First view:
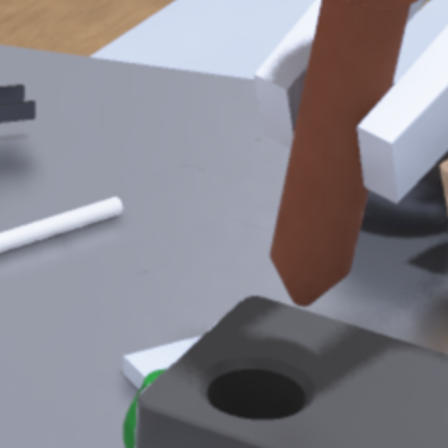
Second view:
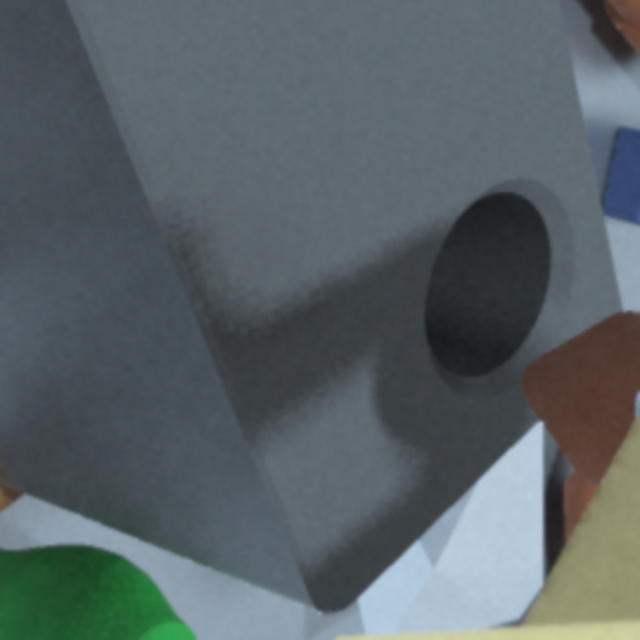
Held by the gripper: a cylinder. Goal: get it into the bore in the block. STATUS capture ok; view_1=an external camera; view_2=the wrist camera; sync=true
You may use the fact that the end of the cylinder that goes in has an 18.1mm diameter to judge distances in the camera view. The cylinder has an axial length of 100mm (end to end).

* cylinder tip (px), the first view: (301, 300)
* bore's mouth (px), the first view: (256, 387)
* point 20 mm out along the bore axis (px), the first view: (262, 309)
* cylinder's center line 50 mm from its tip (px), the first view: (344, 104)
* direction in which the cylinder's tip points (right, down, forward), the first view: [-0.16, 0.82, 0.55]
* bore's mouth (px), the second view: (504, 289)
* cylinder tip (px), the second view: (535, 380)
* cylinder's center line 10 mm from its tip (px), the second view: (612, 397)
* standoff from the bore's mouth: 16 mm
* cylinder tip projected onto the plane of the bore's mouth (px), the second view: (415, 341)
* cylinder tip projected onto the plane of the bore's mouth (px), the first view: (296, 362)
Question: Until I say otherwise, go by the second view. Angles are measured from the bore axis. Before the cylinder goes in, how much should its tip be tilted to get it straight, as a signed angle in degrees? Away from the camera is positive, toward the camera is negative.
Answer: -4.5°
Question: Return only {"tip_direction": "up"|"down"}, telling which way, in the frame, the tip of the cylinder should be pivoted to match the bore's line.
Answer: {"tip_direction": "up"}
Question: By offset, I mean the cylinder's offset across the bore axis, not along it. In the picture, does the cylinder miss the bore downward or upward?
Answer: It misses downward in the picture.
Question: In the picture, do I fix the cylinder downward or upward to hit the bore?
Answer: Fix it upward in the picture.
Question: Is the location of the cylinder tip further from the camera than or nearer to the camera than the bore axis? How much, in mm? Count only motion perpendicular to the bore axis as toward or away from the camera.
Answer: nearer, 12 mm
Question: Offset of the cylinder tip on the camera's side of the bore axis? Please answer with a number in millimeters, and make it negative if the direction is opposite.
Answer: 12
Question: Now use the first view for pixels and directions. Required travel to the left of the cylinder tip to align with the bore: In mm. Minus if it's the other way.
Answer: 8
